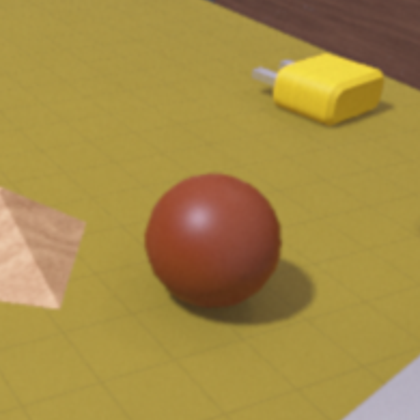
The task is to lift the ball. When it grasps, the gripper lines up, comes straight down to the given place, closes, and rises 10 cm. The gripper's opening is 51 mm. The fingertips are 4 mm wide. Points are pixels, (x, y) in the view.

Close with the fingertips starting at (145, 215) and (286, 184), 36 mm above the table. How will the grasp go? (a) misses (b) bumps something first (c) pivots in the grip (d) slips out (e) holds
d
